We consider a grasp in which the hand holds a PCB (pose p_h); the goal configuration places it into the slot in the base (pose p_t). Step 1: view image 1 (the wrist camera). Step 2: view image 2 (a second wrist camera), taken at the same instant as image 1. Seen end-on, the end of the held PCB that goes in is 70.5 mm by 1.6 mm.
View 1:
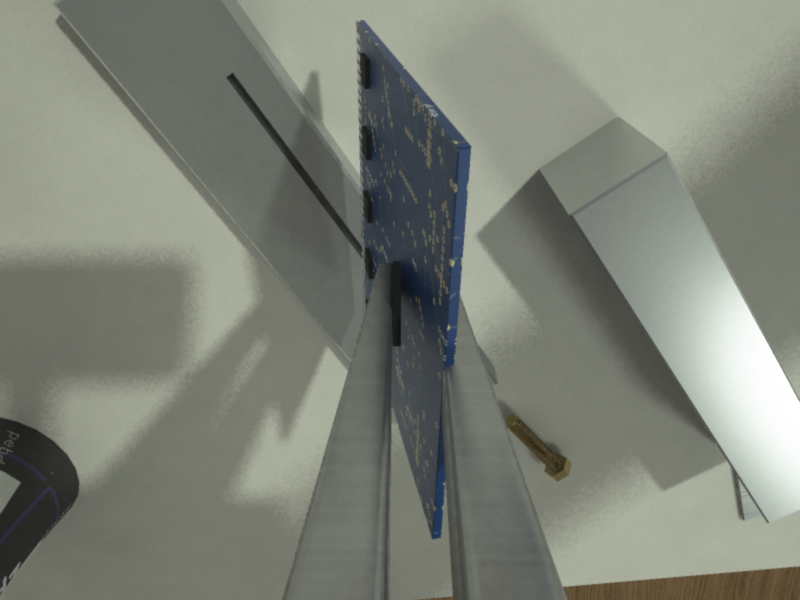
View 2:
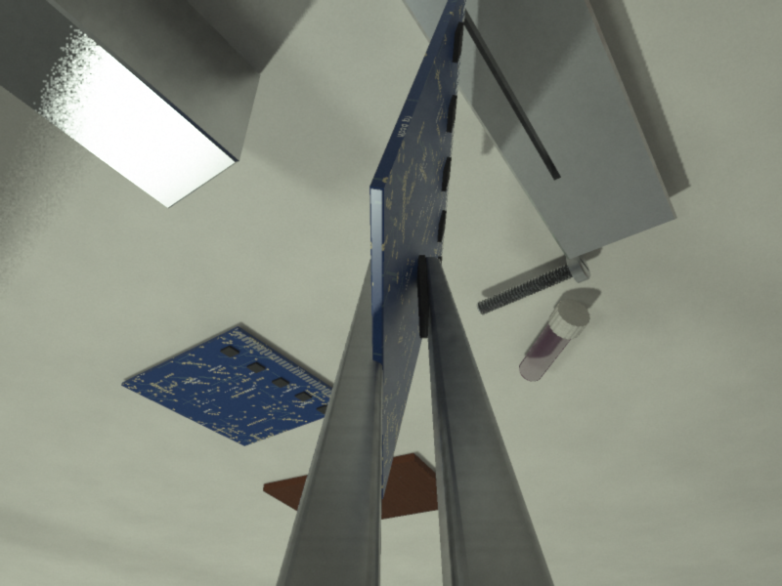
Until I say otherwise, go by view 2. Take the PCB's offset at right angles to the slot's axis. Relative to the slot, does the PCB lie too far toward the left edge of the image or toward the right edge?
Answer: It lies too far toward the left edge.

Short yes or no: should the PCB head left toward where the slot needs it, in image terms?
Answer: No

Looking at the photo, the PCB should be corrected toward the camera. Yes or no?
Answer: Yes

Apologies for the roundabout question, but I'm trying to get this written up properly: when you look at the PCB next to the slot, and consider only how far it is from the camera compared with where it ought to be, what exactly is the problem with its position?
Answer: It's too far from the camera

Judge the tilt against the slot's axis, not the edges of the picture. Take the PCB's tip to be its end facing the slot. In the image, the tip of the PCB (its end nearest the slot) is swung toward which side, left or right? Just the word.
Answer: right

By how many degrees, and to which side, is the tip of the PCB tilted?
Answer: 10.7° to the right

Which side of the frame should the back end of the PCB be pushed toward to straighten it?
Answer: Right

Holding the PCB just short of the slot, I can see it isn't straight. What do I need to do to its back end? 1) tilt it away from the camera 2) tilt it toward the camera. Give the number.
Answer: 1

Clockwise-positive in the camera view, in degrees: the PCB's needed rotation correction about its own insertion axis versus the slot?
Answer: -33.1°

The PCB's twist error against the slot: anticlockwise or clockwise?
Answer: The twist error is clockwise.

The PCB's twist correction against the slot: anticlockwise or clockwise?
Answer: The twist correction is anticlockwise.
